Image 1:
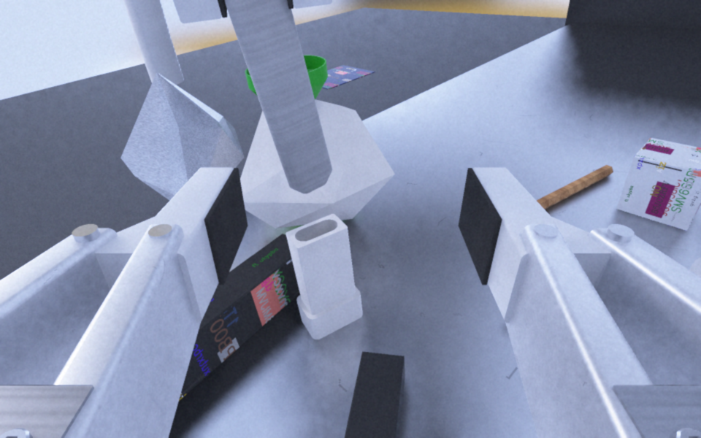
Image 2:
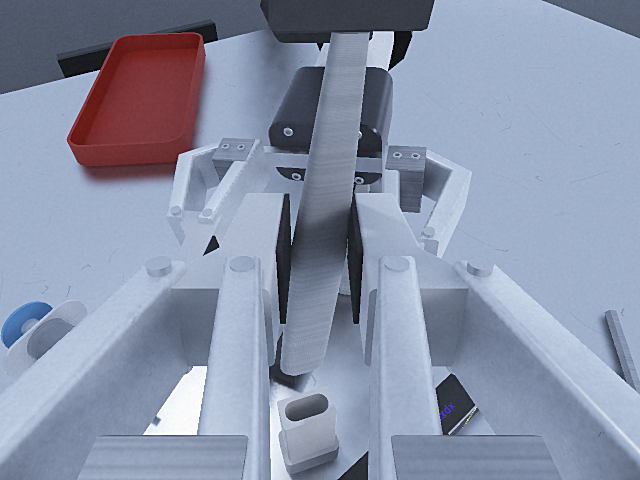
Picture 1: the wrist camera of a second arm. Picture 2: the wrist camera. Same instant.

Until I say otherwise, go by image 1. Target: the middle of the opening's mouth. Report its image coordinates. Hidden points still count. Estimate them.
[316, 230]
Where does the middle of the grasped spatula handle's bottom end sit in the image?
[313, 186]
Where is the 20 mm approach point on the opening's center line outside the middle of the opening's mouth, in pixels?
[308, 184]
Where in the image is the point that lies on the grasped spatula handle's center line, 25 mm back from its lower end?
[293, 120]
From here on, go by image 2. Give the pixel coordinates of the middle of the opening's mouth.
[306, 407]
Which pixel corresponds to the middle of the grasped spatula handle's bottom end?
[301, 368]
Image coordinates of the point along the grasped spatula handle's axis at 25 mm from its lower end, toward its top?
[307, 327]
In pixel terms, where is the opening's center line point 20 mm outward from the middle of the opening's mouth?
[305, 384]
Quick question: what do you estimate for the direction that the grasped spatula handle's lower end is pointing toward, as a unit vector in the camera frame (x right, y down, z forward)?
[-0.10, 0.71, 0.69]
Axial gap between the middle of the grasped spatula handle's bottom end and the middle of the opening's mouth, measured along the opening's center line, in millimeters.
22 mm
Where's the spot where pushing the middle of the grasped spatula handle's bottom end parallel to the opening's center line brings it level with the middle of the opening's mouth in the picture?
[303, 394]
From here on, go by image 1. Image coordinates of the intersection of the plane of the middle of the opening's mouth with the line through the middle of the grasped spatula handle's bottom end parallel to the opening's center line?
[322, 237]
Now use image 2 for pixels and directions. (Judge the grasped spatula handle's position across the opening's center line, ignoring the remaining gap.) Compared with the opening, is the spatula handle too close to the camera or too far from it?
Too far
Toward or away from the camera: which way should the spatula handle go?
Toward the camera
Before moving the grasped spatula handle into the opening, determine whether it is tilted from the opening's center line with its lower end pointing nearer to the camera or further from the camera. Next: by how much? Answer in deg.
3 degrees nearer
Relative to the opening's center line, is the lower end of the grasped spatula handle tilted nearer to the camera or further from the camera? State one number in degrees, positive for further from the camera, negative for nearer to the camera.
-3
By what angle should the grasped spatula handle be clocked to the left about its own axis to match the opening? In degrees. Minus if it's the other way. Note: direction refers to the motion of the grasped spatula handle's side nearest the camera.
2
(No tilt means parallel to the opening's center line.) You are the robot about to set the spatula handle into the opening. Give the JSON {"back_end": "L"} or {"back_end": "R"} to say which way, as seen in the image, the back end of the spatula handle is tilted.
{"back_end": "R"}
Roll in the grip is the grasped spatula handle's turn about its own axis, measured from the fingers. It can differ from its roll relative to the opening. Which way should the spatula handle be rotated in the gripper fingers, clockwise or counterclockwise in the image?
Clockwise
